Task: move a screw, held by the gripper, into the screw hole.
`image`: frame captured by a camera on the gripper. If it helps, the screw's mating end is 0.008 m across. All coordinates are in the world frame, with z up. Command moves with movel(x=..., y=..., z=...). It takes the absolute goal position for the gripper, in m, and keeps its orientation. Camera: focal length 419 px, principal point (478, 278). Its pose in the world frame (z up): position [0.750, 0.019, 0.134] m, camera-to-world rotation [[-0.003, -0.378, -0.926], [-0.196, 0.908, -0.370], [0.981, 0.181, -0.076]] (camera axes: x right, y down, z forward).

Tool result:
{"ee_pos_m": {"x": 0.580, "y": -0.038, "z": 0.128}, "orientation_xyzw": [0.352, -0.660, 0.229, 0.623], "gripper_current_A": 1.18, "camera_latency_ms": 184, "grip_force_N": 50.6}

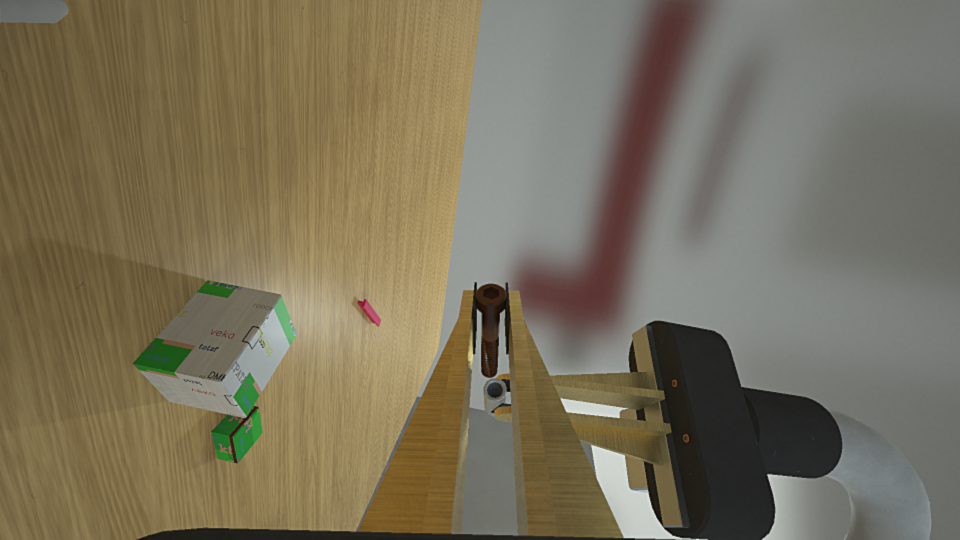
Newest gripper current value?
1.18 A
